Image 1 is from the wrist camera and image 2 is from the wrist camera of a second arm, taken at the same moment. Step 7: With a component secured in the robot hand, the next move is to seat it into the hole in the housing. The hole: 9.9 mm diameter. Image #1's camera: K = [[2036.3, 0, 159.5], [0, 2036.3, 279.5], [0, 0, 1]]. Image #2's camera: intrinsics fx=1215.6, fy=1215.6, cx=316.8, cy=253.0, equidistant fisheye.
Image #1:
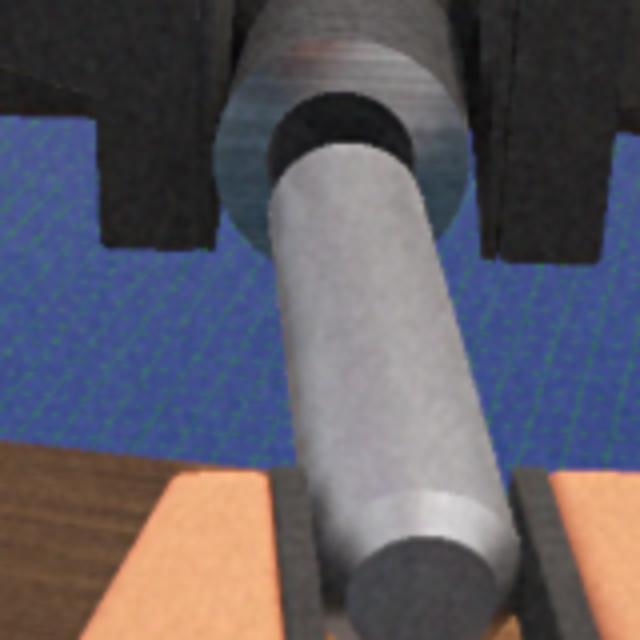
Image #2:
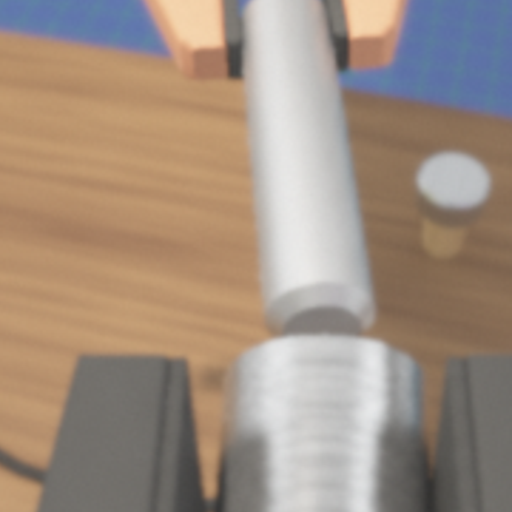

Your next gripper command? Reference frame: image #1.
Swing the component's tail end 7° left and 4° towards the camera, pivoting on its tip. Move the component 0.1 cm left and 0.1 cm towards the camera. Then guide it straight in.
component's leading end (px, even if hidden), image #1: (343, 205)
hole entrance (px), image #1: (340, 162)
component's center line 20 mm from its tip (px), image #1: (373, 354)
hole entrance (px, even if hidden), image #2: (325, 388)
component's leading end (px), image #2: (321, 329)
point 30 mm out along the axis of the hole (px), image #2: (332, 118)
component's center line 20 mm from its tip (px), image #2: (301, 164)
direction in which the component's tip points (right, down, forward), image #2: [0.10, 0.76, -0.64]
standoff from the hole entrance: 0.6 cm
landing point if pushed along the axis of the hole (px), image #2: (320, 393)
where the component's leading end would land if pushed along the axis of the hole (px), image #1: (347, 173)
